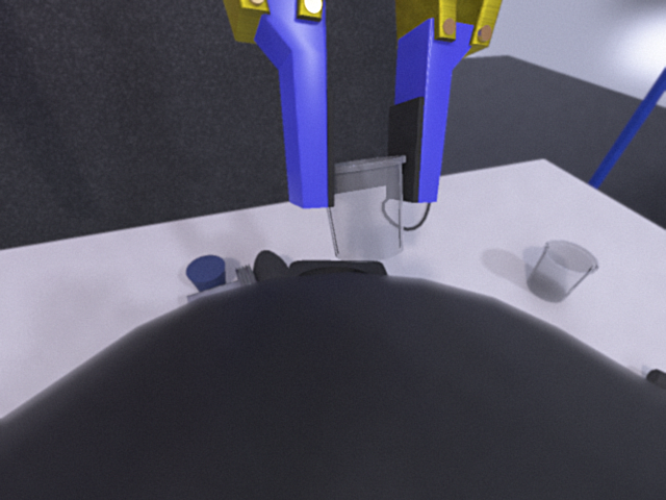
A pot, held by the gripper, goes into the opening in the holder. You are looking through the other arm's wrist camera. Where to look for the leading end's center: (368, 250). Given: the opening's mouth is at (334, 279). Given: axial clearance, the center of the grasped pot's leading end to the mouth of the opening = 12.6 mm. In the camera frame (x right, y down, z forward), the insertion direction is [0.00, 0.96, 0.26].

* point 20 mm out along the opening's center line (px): (334, 231)
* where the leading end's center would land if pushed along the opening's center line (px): (368, 280)
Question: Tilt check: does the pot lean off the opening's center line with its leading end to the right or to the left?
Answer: right
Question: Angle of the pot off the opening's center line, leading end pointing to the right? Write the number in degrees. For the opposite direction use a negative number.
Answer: 8
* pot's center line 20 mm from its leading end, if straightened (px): (370, 200)
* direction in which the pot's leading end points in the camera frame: [0.14, 0.95, 0.29]
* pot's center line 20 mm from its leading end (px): (363, 200)
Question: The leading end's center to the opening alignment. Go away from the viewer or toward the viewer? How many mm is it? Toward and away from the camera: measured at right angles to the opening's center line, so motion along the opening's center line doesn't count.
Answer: 0.4 mm away
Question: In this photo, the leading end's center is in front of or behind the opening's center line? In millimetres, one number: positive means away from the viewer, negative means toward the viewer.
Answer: -0.4
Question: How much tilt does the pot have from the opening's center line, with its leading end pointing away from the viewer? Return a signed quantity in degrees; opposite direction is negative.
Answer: 2
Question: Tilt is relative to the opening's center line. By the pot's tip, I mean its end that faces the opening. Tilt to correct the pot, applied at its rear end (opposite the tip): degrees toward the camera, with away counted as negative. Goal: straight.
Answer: -2°
